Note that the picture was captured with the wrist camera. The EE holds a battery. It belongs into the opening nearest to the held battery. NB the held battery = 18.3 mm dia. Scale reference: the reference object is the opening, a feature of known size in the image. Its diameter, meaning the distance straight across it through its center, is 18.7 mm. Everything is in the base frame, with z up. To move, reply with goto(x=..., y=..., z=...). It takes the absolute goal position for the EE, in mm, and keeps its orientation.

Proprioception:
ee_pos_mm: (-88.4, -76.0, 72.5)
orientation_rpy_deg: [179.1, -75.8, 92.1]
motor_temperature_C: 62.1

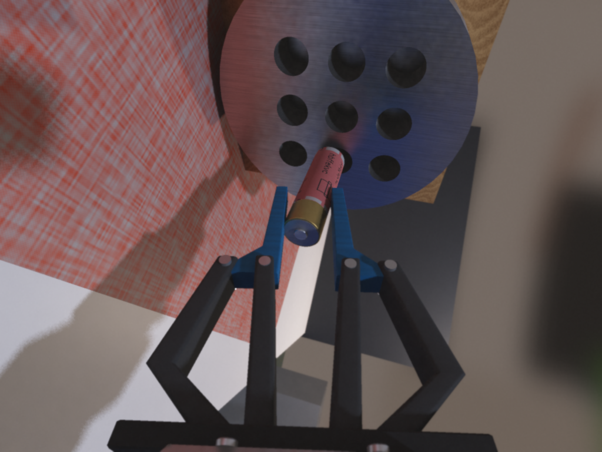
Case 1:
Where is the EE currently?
(-88.4, -76.0, 72.5)
